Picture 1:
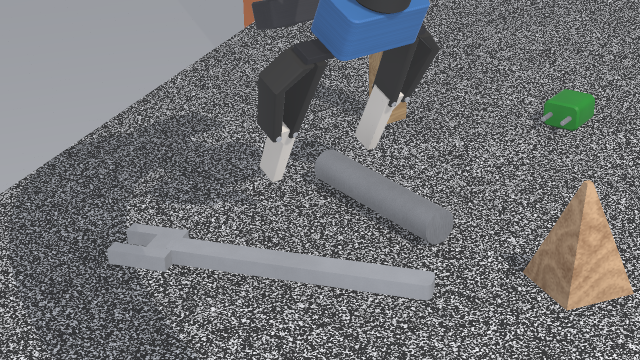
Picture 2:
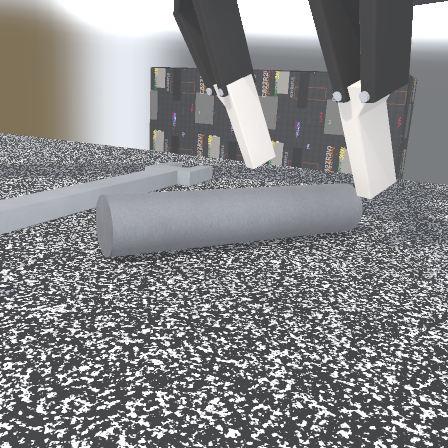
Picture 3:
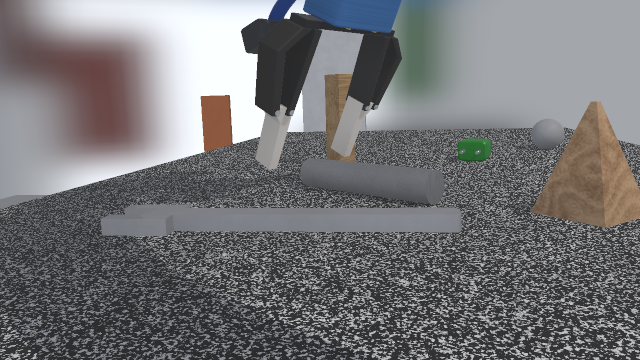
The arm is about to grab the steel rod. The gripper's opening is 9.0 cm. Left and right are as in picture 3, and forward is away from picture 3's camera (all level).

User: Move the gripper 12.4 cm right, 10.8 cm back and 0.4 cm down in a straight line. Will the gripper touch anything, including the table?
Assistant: No.
